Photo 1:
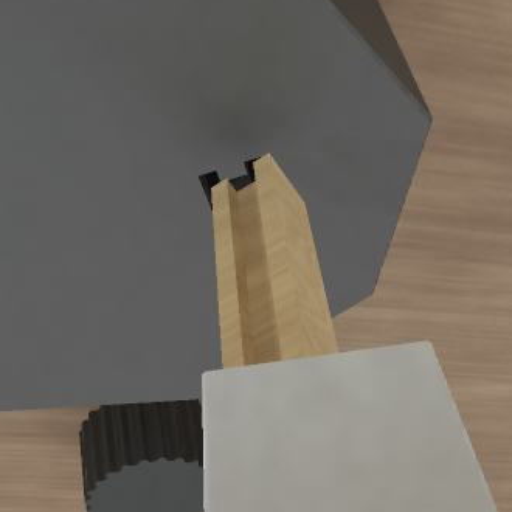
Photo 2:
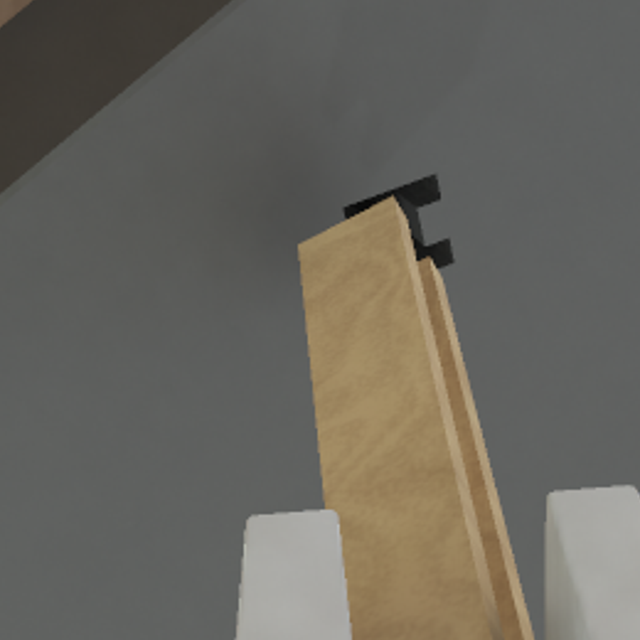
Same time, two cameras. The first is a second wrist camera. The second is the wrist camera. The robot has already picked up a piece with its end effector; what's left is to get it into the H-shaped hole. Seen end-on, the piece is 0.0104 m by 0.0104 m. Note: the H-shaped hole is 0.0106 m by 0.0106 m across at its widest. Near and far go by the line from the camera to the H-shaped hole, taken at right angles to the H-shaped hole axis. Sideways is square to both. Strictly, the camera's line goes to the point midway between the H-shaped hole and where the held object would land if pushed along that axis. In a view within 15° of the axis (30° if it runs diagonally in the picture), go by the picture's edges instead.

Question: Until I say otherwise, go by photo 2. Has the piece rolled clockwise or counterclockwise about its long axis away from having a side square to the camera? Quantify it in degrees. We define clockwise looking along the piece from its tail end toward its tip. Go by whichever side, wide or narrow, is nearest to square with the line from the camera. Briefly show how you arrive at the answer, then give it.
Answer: Across its tip, its midline runs from (328, 279) to (412, 237)
Square to the camera, that would run from (323, 267) to (416, 250)
So it's rolled about 19° counterclockwise
Answer: counterclockwise, 19°
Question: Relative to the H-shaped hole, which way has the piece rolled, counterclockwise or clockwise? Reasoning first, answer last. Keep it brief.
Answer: Across its tip, its midline runs from (328, 279) to (412, 237)
Matched to the H-shaped hole, that would run from (323, 268) to (416, 249)
So it's rolled about 17° counterclockwise
Answer: counterclockwise
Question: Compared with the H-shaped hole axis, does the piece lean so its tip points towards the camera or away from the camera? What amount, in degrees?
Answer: away, 8°
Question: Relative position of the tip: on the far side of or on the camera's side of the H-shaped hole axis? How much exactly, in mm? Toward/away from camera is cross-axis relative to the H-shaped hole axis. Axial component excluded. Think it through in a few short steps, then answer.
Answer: Photo 2: tip at (370, 258), H-shaped hole at (399, 235)
Photo 1: tip at (258, 193), H-shaped hole at (237, 188)
Let g be the gap along the axis, d the offset away from photo 2's camera, and s the offset downward in photo 2
s ≈ 3.7 mm
In photo 2 it looks -0.7 mm out along the axis: 0.52 g + 0.85 d - 0.02 s = -0.7
In photo 1 it looks 2.8 mm across the axis (right is positive): -0.81 d - 0.58 s = 2.8
Solving: g = 8.8 mm, d = -6.1 mm
Answer: camera's side, 6.1 mm
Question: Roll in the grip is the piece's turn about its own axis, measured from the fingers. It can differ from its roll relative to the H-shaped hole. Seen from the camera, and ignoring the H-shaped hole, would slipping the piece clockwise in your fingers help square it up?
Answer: Yes
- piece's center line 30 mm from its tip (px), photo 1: (273, 301)
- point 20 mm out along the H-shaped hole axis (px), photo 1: (260, 279)
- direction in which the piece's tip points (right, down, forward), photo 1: [-0.06, -0.45, 0.89]
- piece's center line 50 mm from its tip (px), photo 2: (430, 590)
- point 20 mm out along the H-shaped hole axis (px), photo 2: (484, 308)
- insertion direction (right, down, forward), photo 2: [-0.35, -0.33, 0.87]
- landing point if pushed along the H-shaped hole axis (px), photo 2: (337, 228)
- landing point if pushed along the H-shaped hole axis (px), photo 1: (247, 155)
